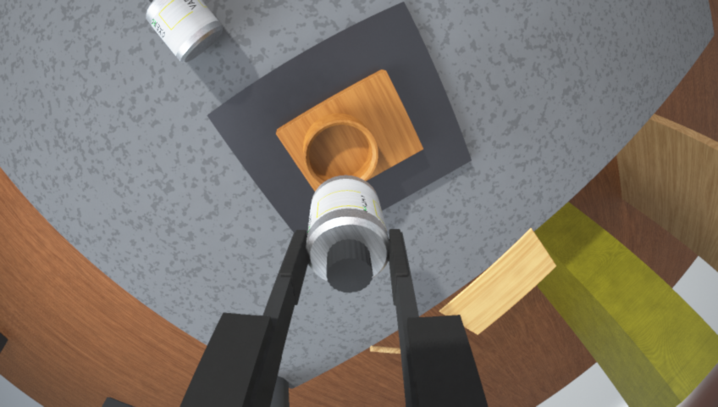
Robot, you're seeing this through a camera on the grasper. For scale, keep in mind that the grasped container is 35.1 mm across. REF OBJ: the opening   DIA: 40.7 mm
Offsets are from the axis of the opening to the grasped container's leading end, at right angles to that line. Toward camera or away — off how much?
10.1 mm away from the camera.
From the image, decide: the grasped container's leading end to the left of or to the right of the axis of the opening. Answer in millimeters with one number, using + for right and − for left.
-6.3
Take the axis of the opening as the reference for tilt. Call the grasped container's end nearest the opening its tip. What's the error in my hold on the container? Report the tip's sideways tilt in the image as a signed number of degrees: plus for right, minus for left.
6°
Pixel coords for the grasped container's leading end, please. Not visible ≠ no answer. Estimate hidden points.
x=345, y=204
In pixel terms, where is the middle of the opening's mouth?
x=341, y=156
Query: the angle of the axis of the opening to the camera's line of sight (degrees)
21°
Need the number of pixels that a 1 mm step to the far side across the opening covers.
1.5
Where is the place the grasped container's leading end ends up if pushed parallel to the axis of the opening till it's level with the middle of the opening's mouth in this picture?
x=336, y=174
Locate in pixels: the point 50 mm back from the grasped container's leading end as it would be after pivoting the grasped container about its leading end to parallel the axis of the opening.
x=362, y=264
